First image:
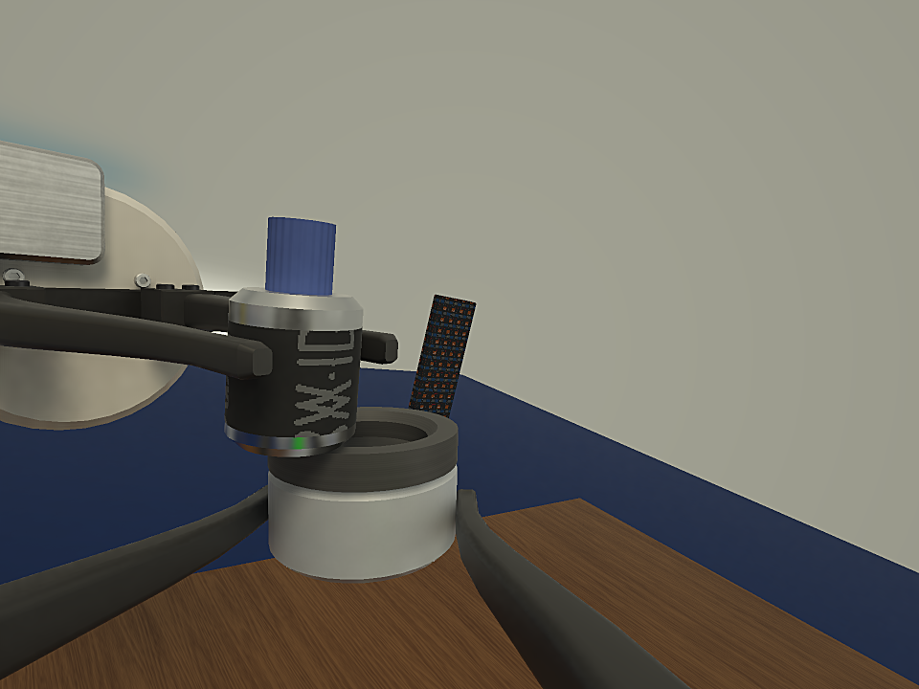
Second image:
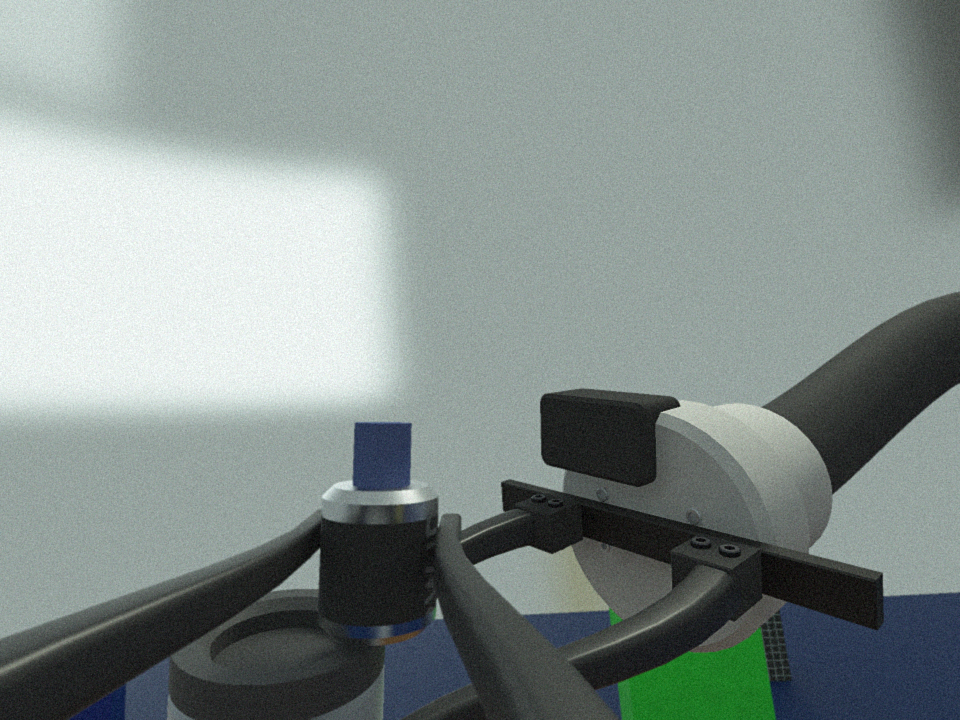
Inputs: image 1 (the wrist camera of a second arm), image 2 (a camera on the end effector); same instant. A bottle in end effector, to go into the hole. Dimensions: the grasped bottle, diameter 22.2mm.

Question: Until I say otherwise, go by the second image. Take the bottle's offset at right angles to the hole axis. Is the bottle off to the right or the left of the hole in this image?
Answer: The right
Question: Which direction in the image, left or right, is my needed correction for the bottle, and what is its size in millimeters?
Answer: Left, 17 mm
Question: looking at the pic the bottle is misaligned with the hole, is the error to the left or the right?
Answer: to the right
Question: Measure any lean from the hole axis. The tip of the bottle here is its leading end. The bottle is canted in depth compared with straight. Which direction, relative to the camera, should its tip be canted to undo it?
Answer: Away from the camera
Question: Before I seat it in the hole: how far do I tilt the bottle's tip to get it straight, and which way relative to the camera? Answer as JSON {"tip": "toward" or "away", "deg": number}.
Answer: {"tip": "away", "deg": 4}
